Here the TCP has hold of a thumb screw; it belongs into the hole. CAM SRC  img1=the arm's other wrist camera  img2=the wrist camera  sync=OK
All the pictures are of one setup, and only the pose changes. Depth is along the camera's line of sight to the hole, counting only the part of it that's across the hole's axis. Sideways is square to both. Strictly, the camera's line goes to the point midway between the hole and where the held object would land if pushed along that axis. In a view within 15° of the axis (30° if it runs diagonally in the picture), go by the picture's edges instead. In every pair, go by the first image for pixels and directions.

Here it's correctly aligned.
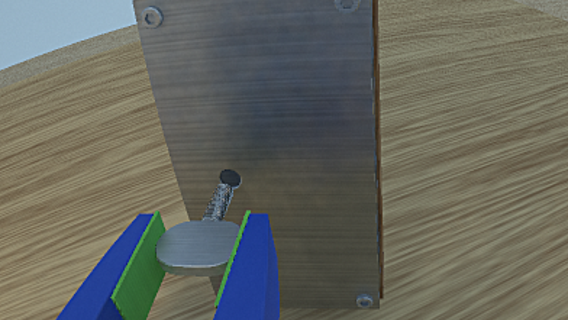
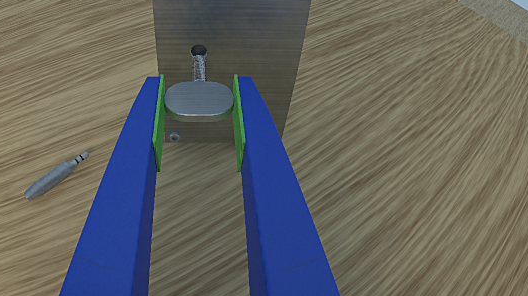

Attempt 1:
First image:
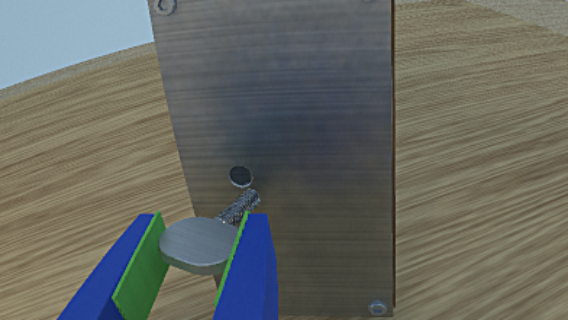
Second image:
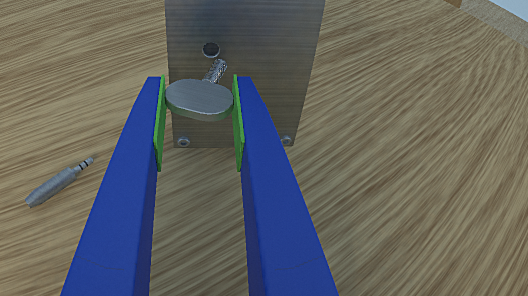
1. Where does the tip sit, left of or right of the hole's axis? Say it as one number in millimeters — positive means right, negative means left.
+6.0
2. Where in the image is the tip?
(252, 197)
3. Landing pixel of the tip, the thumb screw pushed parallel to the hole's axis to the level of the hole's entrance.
(255, 190)

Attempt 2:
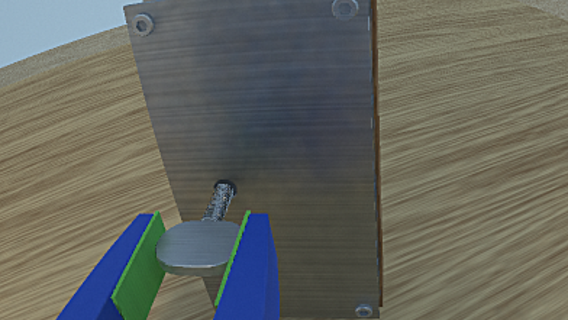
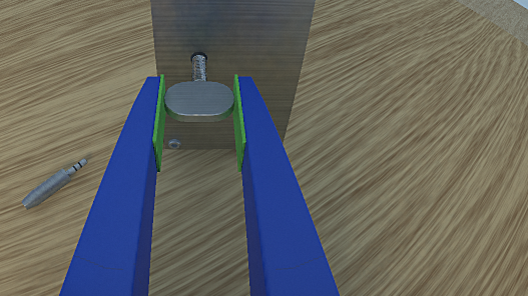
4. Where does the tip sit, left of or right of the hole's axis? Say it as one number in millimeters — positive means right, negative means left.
-0.1
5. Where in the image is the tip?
(224, 191)
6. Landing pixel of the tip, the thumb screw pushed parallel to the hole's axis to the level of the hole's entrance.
(225, 188)
